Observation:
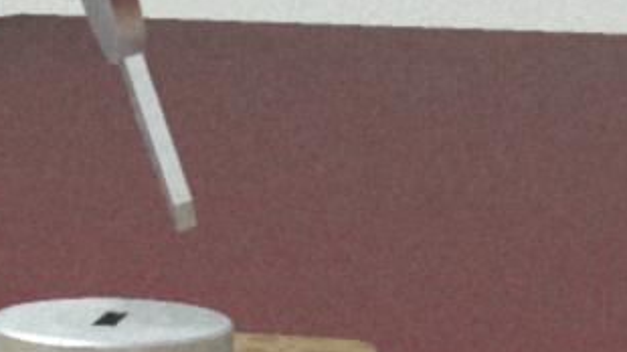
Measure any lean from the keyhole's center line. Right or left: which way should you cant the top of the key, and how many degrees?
Right, 20 degrees
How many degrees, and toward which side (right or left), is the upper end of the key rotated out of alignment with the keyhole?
20° to the left
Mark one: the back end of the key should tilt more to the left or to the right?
right
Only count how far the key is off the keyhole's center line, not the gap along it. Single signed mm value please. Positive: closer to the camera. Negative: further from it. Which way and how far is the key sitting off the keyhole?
-9.0
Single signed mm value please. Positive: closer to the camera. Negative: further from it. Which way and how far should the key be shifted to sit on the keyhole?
9.0
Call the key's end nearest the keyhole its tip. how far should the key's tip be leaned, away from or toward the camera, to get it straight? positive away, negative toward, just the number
+4°
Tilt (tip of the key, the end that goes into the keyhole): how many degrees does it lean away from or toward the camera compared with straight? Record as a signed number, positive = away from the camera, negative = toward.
-4°
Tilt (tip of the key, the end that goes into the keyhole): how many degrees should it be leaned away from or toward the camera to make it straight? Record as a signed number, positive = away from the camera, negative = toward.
4°
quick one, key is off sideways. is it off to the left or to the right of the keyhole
to the right
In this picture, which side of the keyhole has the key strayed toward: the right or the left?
It has strayed toward the right.
